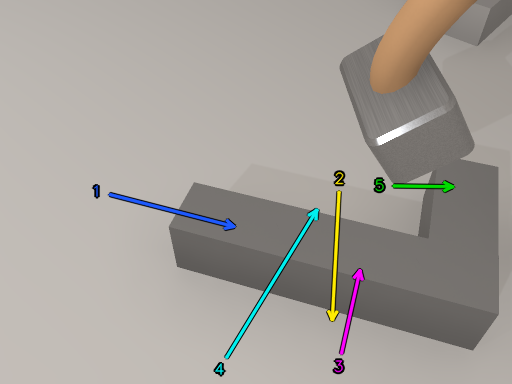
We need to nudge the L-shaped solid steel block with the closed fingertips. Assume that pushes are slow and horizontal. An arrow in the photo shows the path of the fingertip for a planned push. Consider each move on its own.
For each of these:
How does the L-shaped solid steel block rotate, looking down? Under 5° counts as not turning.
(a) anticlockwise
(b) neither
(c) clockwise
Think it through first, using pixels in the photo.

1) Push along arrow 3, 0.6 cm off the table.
Center of mass: (365, 249)
Path: (341, 353) to (359, 270)
The line of the push goes through the center of mass.
That leaves almost no lever to turn it.
Answer: b

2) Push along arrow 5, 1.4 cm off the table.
Center of mass: (365, 249)
Path: (393, 185) to (452, 186)
Looking along the push, its line passes 4.0 cm left of the center of mass.
Pushing on the left turns it clockwise.
Answer: c

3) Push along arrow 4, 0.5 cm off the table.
Center of mass: (365, 249)
Path: (226, 357) to (316, 210)
Looking along the push, its line passes 3.1 cm left of the center of mass.
Pushing on the left turns it clockwise.
Answer: c
